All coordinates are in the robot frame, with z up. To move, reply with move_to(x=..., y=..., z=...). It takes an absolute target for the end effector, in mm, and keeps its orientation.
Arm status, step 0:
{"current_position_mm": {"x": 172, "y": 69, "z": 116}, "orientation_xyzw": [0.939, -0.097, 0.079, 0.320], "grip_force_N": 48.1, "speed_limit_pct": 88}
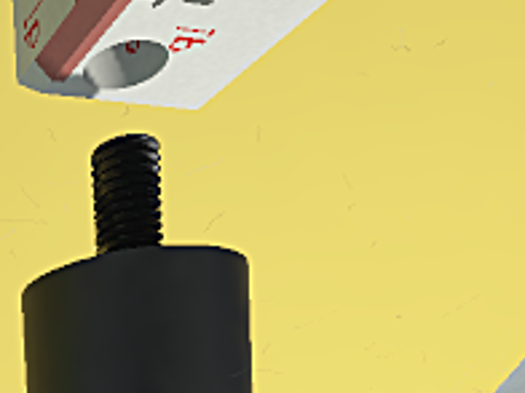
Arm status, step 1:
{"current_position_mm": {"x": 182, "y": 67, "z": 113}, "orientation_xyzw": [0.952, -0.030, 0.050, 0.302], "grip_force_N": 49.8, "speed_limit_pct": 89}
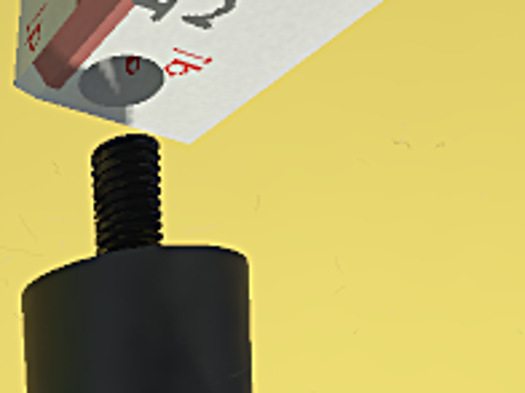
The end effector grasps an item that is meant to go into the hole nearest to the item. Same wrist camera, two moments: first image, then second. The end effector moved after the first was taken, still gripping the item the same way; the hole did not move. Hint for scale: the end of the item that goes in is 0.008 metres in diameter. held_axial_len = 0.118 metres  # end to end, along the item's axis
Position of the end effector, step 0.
{"x": 172, "y": 69, "z": 116}
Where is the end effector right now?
{"x": 182, "y": 67, "z": 113}
